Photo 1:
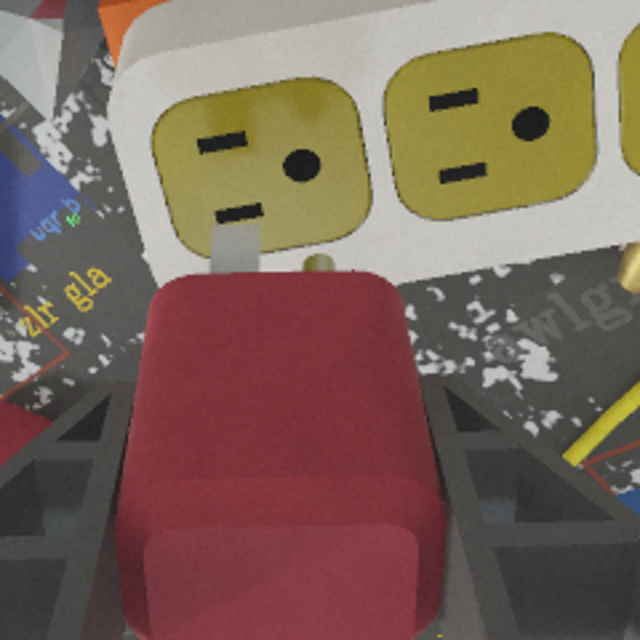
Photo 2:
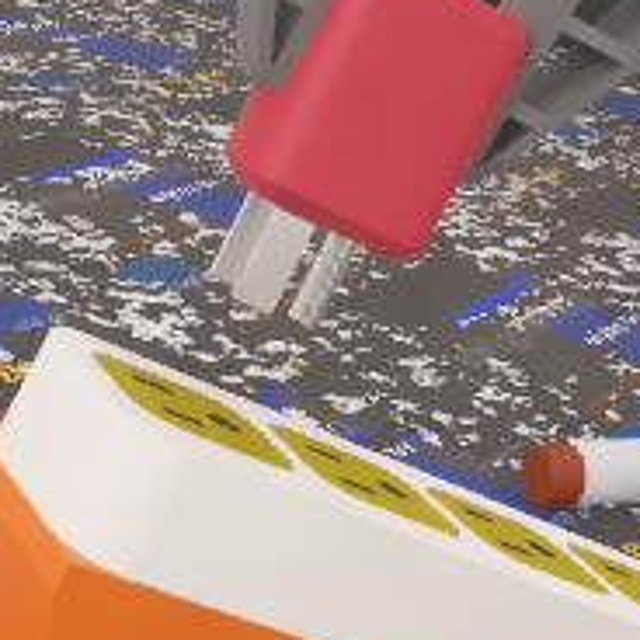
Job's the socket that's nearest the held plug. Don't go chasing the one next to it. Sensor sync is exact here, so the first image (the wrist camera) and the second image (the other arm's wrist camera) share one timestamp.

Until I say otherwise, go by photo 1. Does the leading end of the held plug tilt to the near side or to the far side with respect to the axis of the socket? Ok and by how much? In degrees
far side, 1°
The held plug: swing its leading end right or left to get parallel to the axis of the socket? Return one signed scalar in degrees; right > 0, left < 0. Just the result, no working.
-1
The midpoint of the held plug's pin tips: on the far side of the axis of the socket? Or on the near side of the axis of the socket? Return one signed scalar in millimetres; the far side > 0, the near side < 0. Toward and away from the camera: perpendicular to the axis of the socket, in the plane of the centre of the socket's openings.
3.7
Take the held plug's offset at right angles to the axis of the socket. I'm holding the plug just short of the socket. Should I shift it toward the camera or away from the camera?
I should shift it toward the camera.
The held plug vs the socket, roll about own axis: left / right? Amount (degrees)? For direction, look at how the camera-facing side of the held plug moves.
right, 10°
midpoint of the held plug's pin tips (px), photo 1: [275, 266]
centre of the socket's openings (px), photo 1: [264, 172]
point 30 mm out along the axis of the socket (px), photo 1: [270, 289]
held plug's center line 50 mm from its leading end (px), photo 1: [281, 560]
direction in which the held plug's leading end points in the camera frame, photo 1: [-0.03, -0.45, 0.89]
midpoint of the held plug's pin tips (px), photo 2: [267, 308]
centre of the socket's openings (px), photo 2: [194, 411]
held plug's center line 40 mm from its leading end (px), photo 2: [390, 65]
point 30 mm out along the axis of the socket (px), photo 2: [287, 238]
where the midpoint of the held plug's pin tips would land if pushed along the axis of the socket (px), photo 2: [205, 421]
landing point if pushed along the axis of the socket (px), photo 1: [271, 193]
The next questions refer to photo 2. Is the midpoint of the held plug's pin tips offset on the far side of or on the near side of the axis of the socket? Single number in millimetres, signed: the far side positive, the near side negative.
-3.0
